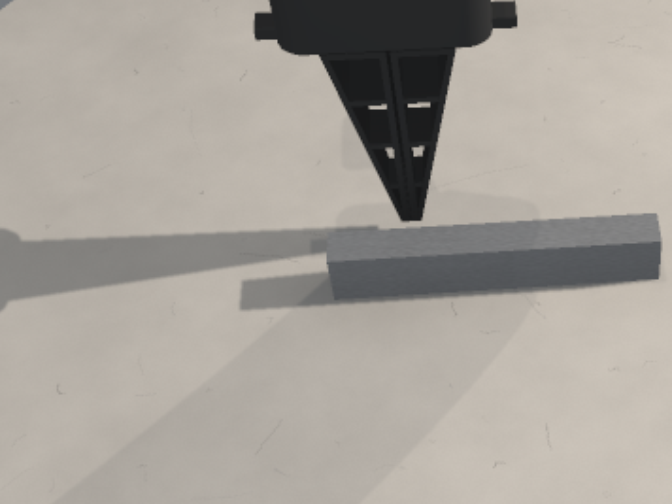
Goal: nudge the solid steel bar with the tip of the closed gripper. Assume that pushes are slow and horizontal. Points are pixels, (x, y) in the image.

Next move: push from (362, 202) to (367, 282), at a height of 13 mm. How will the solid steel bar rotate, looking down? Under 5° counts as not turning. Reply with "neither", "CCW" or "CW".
CCW
